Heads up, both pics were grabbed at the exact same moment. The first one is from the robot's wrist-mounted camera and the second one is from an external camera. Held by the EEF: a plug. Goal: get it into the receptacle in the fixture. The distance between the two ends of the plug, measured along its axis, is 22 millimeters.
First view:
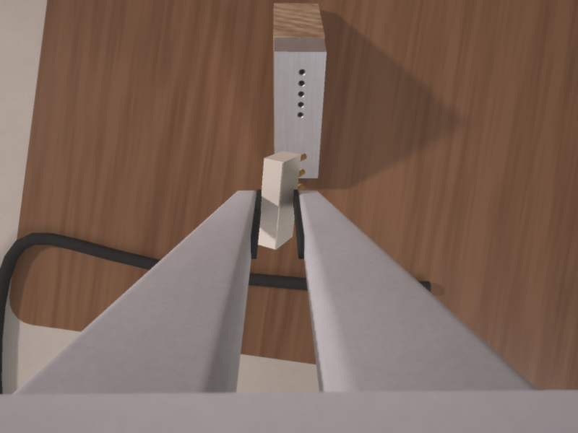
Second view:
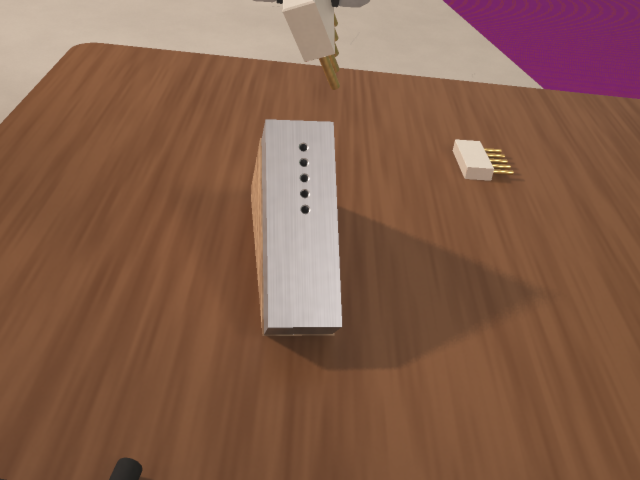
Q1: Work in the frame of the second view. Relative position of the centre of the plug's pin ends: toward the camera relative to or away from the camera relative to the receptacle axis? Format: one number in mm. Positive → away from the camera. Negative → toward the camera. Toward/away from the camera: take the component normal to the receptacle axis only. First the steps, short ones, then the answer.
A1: The second view: leading end at (334, 54), receptacle at (304, 177)
The first view: leading end at (300, 186), receptacle at (301, 94)
Let g be the gap along the axis, d the offset away from the second view's camera, and s the offset to the right in the second view
s ≈ -3.6 mm
In the second view it looks 26.7 mm out along the axis: 0.37 g + 0.93 d + 0.02 s = 26.7
In the first view it looks 29.0 mm out along the axis: 0.46 g - 0.8 d + 0.39 s = 29.0
Solving: g = 68.7 mm, d = 1.5 mm
Final answer: 1.5
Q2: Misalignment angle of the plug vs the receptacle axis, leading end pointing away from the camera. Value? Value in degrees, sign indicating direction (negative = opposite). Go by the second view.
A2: -12
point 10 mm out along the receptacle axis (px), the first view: (302, 105)
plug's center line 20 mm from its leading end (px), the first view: (273, 203)
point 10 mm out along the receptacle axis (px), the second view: (309, 165)
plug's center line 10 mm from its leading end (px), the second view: (319, 16)
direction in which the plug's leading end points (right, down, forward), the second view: [0.32, 0.56, 0.76]
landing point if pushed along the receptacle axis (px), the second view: (294, 170)
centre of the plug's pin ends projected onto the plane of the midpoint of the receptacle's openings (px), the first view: (294, 89)
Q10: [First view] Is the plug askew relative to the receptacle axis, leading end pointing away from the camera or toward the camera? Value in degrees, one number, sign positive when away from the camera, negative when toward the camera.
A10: 25
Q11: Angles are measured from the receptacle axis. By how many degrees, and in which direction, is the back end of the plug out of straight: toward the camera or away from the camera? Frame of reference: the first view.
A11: 25°, toward the camera
